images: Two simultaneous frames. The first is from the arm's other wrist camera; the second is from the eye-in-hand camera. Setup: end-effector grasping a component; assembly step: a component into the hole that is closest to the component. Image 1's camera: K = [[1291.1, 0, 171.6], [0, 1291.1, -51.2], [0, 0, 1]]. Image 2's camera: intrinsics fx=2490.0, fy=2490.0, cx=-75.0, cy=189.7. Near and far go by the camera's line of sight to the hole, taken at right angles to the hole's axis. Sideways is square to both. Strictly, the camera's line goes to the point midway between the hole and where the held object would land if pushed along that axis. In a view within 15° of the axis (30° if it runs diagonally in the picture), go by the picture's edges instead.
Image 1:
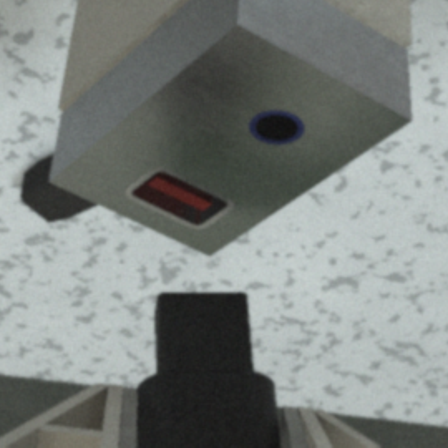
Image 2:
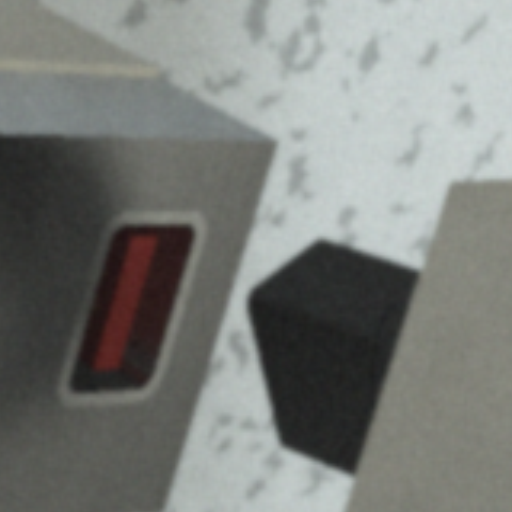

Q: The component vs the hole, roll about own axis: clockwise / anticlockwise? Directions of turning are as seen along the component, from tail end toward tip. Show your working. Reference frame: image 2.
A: Across its tip, its midline runs from (259, 375) to (341, 311)
Matched to the hole, that would run from (259, 345) to (341, 340)
So it's rolled about 30° anticlockwise
Answer: Anticlockwise
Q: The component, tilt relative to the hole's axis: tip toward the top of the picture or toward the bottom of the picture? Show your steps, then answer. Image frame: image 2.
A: Tip at (301, 342)
10 mm back along its center line: (419, 387)
If it were straight, that would be at (412, 411)
The difference has a component of 24.0 px toward the top of the picture
At about 16.14 px/mm, that's 24.0 / 16.14 = 1.5 mm
Its tail end leans asin(1.5 / 10) = 9° that way, so its tip points toward the bottom of the picture
Answer: Down
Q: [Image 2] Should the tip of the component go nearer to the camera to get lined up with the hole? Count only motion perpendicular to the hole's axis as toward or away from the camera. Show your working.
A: Image 2: tip at (301, 342), hole at (132, 308)
Image 1: tip at (200, 303), hole at (179, 198)
Let g be the gap along the axis, d the offset away from image 2's camera, and s the offset downward in image 2
s ≈ -4.1 mm
In image 2 it looks 10.4 mm out along the axis: 0.76 g + 0.65 d + 0.01 s = 10.4
In image 1 it looks 4.3 mm across the axis (right is positive): -0.83 d - 0.56 s = 4.3
Solving: g = 15.8 mm, d = -2.4 mm
Answer: No
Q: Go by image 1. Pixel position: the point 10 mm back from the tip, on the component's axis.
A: (204, 372)
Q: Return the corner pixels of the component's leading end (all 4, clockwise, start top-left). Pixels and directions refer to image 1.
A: (157, 290), (248, 290), (241, 314), (153, 315)
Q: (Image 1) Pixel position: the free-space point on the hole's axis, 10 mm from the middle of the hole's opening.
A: (174, 257)
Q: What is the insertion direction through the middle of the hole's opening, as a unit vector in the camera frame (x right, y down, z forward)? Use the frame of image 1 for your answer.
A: [0.08, -0.70, 0.71]
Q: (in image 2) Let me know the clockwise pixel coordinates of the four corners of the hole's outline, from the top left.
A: (114, 223), (199, 222), (149, 389), (64, 394)
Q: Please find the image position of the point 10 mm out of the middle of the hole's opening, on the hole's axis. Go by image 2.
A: (228, 370)
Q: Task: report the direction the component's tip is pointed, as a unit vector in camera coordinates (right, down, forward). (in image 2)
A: [-0.62, -0.23, 0.75]
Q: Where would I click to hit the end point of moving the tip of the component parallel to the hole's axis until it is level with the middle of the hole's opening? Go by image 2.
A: (144, 246)
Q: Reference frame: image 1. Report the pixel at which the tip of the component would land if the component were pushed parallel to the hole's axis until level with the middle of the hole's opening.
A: (207, 209)
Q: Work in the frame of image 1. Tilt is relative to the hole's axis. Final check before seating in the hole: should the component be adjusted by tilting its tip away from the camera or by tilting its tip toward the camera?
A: It should be adjusted by tilting its tip 5° away from the camera.
